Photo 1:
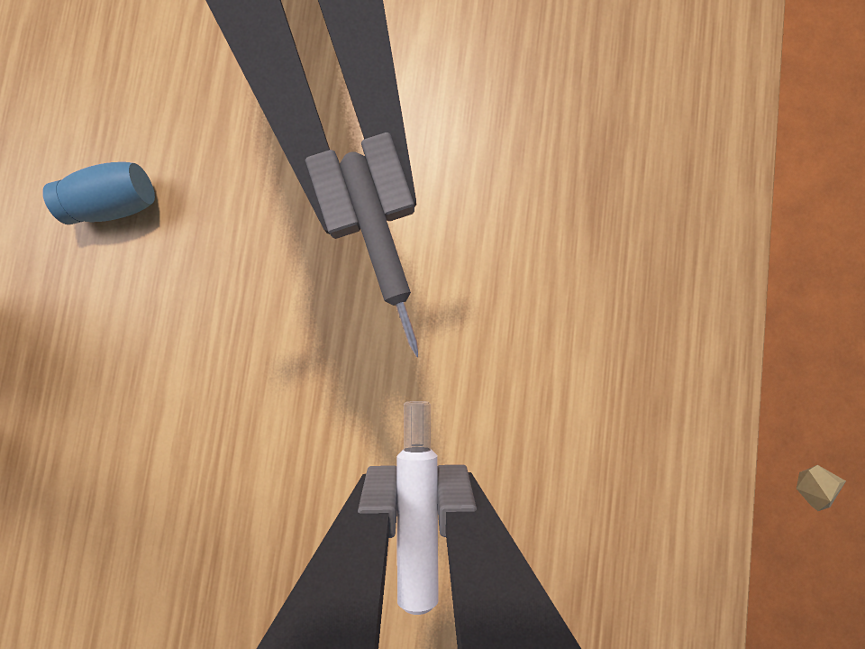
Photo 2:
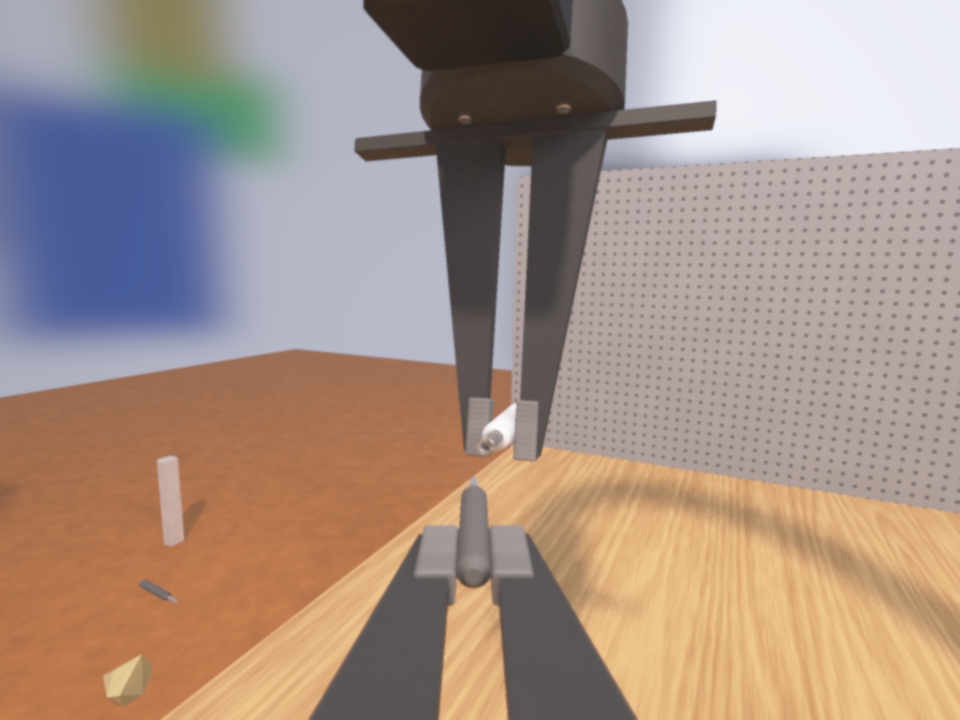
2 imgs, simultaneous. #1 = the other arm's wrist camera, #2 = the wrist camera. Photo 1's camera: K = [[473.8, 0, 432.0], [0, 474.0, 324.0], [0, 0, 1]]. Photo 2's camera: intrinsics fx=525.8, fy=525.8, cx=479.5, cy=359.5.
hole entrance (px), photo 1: x=417, y=402
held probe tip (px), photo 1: x=417, y=357
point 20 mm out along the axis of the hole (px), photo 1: x=416, y=314
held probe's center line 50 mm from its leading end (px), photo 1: x=353, y=165
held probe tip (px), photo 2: x=473, y=476
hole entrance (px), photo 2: x=485, y=447
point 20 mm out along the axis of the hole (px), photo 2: x=463, y=468
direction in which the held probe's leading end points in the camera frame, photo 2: [-0.01, -0.13, 0.99]
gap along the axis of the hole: 10 mm
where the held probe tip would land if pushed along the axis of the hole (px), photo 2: x=484, y=465
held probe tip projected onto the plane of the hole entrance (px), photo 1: x=417, y=399
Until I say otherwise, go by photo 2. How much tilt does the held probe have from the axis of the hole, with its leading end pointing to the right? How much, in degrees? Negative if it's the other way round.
-18
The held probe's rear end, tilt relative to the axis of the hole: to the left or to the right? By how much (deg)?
right, 18°
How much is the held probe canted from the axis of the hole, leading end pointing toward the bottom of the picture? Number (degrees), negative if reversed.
0
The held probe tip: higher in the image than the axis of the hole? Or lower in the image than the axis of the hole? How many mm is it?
lower, 6 mm
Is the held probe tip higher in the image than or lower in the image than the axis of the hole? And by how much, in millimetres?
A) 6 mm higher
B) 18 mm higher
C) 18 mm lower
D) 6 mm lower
D
